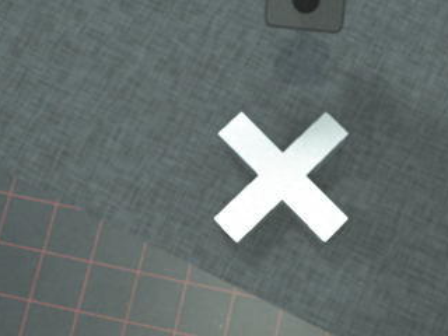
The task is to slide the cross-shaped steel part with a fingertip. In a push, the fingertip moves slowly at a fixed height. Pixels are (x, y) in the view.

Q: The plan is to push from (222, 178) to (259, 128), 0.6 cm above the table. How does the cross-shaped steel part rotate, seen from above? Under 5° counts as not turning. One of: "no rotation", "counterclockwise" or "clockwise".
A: clockwise
